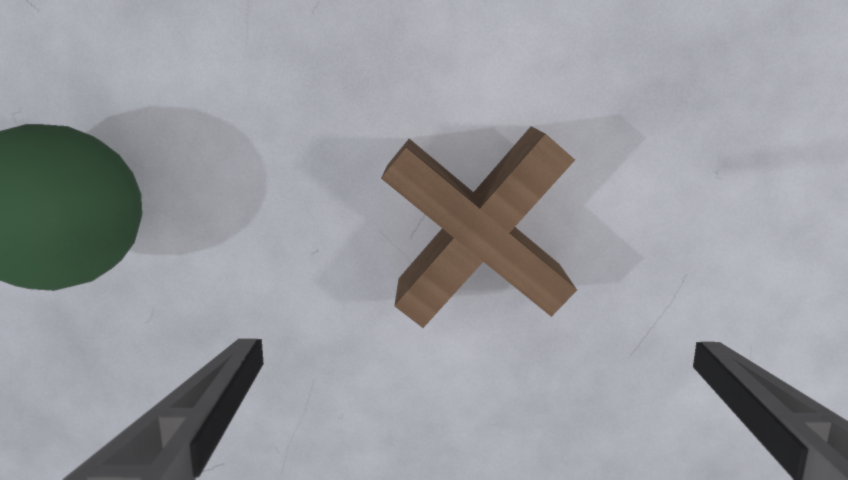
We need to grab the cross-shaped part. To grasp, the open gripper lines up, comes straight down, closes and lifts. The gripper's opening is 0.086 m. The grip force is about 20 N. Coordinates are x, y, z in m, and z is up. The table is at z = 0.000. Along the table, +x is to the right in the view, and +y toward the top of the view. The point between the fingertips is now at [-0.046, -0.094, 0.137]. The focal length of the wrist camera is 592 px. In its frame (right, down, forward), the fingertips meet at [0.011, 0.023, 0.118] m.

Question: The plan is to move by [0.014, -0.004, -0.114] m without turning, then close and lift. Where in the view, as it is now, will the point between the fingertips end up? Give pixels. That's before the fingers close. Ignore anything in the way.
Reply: [490, 227]

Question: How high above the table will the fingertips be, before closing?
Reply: 0.023 m

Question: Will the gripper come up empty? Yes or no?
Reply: No

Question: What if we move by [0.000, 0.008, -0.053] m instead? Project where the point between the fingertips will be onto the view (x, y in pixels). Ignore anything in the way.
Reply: [462, 240]

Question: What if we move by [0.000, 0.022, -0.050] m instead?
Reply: [465, 193]
